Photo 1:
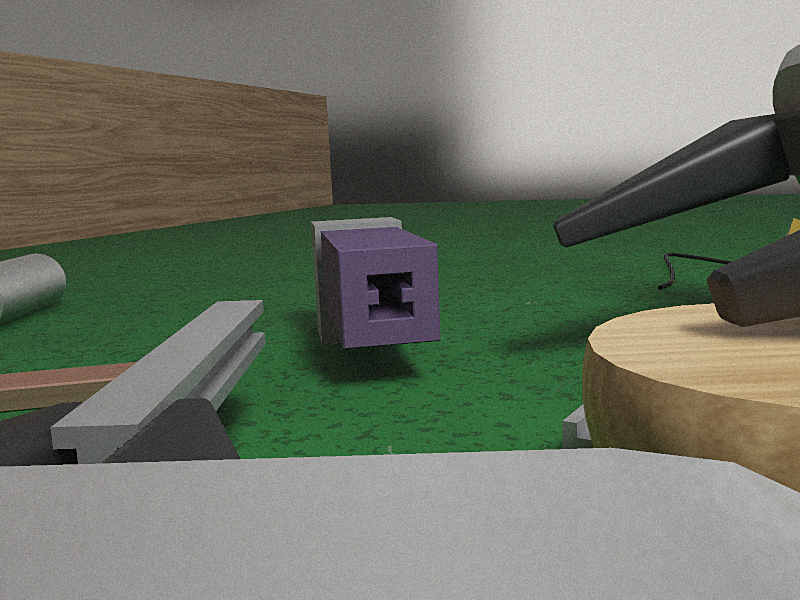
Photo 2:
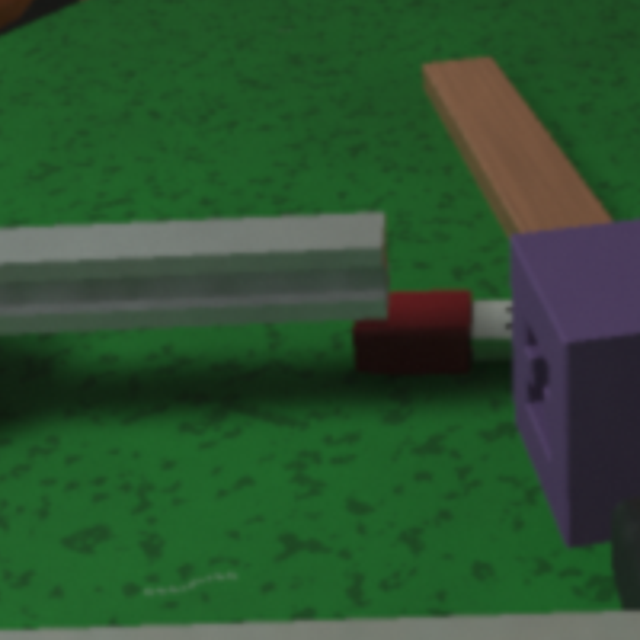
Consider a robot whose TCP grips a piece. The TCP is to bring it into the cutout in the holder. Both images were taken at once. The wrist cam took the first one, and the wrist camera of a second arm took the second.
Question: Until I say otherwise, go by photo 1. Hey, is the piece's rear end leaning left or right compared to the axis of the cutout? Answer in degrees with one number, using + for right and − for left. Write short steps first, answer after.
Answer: Tip at (241, 322)
50 mm back along its center line: (183, 381)
If it were straight, that would be at (232, 378)
The difference has a component of 49.4 px left
At about 5.76 px/mm, that's 49.4 / 5.76 = 8.6 mm
Its rear end leans asin(8.6 / 50) = 10° that way, so its tip points right
Answer: -10
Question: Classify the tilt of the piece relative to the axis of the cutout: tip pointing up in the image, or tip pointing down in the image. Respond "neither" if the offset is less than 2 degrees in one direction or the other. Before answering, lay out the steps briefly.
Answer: Tip at (241, 322)
50 mm back along its center line: (183, 381)
If it were straight, that would be at (232, 378)
The difference has a component of 2.1 px down in the image
At about 5.41 px/mm, that's 2.1 / 5.41 = 0.4 mm
Its rear end leans asin(0.4 / 50) = 0° that way
Answer: neither
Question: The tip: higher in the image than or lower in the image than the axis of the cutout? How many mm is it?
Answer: lower, 3.2 mm
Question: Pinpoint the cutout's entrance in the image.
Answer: (390, 296)
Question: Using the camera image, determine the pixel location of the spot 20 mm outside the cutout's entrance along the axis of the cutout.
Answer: (403, 310)
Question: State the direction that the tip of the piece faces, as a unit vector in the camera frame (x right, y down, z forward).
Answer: [0.00, -0.17, 0.98]
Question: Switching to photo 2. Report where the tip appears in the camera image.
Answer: (385, 264)
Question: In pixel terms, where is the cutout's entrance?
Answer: (536, 386)
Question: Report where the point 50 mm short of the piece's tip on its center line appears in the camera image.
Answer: (32, 279)
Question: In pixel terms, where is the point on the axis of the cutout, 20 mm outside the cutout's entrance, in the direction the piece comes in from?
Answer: (366, 409)
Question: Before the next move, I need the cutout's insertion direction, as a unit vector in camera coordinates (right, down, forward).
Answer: [0.98, -0.13, 0.15]
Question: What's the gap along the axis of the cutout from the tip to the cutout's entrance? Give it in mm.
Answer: 12.6 mm
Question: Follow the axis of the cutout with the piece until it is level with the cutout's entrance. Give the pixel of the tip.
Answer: (473, 254)
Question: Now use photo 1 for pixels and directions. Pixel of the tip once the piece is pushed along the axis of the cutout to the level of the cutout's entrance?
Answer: (243, 313)
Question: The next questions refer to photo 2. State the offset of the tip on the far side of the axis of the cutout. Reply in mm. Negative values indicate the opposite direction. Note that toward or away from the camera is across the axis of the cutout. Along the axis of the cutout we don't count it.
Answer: 34.9
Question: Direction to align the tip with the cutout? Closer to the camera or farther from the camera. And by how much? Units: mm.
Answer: closer, 34.9 mm
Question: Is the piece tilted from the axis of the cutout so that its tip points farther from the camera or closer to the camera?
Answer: closer
